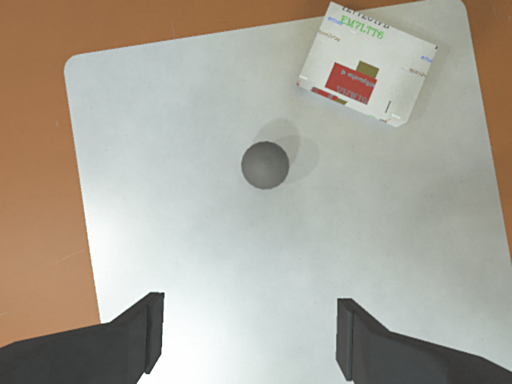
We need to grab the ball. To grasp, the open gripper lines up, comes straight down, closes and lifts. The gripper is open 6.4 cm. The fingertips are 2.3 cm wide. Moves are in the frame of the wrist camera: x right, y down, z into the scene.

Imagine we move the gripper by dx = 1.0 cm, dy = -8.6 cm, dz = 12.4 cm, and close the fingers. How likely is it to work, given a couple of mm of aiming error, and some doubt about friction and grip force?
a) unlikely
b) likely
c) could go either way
c
